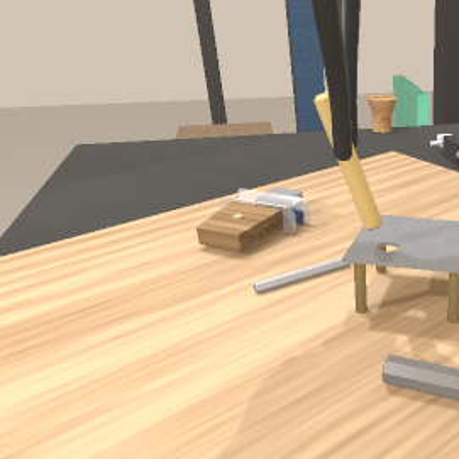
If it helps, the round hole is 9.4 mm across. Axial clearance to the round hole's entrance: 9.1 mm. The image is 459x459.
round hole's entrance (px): [388, 246]
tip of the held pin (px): [374, 226]
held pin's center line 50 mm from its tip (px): [329, 111]
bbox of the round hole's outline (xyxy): [377, 241, 399, 251]
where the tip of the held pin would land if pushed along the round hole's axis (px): [374, 246]
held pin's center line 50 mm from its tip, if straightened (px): [370, 106]
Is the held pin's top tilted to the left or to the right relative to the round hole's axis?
left
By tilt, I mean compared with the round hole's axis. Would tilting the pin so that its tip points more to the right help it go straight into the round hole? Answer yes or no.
no
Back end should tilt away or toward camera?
toward
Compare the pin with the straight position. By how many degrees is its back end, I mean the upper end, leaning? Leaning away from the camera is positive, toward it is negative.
+3°
